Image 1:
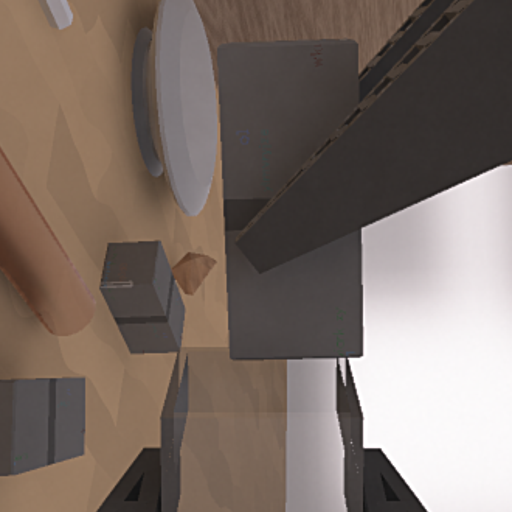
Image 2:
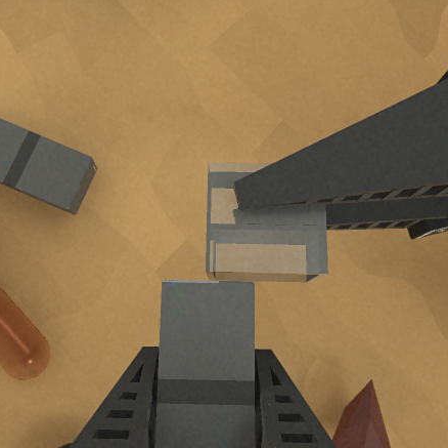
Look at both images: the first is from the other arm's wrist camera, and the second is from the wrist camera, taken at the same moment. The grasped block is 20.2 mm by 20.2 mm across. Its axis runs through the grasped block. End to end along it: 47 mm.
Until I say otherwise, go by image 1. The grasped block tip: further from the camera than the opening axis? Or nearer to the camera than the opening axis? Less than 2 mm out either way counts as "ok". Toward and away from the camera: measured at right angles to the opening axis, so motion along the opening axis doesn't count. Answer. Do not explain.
further

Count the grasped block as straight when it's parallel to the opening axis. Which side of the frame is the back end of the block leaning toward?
Left

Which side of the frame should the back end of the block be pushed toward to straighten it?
Right

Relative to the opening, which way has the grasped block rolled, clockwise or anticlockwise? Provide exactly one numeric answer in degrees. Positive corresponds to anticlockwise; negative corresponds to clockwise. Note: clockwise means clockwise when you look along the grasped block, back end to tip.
-2
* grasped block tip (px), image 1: (296, 337)
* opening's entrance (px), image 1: (262, 378)
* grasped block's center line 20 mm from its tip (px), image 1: (292, 216)
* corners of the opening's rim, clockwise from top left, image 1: (187, 350), (336, 350), (350, 412), (173, 412)
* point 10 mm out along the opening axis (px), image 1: (262, 313)
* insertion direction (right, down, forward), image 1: [0.00, 0.99, 0.14]
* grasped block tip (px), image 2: (208, 282)
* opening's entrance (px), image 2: (263, 277)
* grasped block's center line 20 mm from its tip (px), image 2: (206, 373)
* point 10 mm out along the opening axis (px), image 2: (263, 320)
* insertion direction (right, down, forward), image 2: [0.02, -0.95, 0.30]
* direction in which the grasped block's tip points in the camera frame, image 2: [0.02, -0.96, 0.27]
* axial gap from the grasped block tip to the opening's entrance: 1.8 mm
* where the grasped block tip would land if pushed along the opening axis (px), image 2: (208, 274)
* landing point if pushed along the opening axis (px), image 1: (296, 348)
